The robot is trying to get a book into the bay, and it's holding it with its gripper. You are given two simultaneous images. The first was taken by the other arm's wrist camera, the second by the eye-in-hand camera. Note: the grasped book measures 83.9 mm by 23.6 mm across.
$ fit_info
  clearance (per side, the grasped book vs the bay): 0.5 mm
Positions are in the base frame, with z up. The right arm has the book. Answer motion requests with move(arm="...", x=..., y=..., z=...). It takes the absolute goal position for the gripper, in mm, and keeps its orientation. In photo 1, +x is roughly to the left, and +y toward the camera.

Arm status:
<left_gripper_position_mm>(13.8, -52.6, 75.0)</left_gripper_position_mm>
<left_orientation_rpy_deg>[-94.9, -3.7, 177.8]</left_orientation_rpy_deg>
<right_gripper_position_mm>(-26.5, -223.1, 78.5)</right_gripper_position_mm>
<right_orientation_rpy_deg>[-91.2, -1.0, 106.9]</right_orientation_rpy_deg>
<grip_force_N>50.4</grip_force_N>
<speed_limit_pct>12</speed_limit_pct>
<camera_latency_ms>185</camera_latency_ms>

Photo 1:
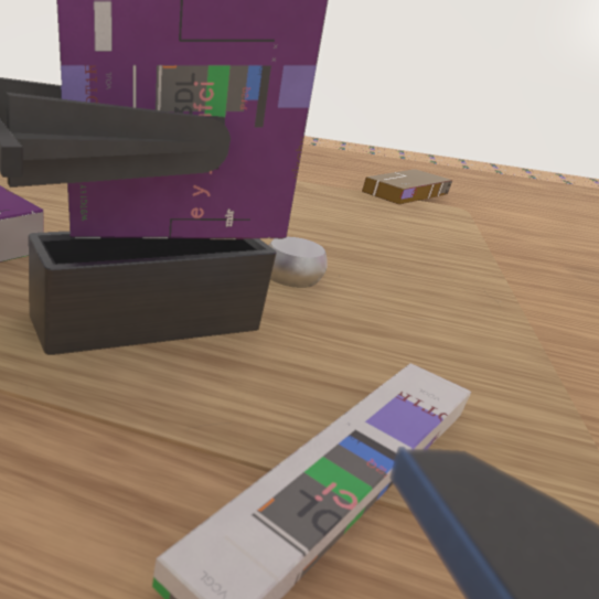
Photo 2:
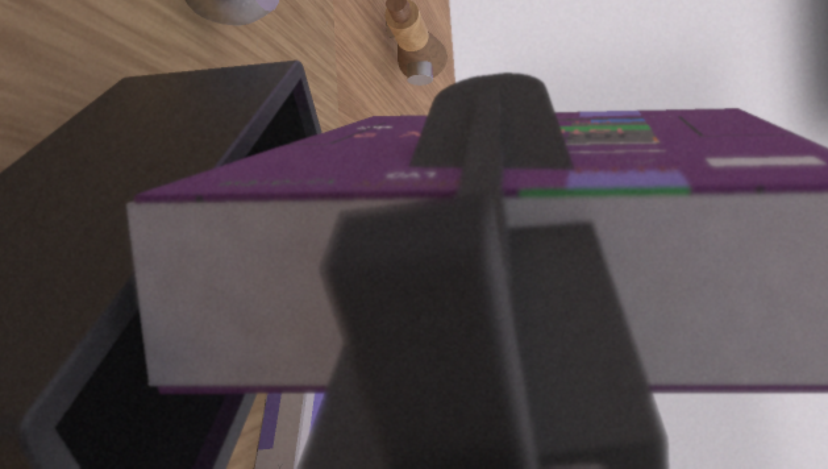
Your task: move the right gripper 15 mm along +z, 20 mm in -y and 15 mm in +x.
move(arm="right", x=-11.5, y=-243.1, z=93.5)

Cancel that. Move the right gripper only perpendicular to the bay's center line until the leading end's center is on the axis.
move(arm="right", x=-17.4, y=-217.4, z=78.5)
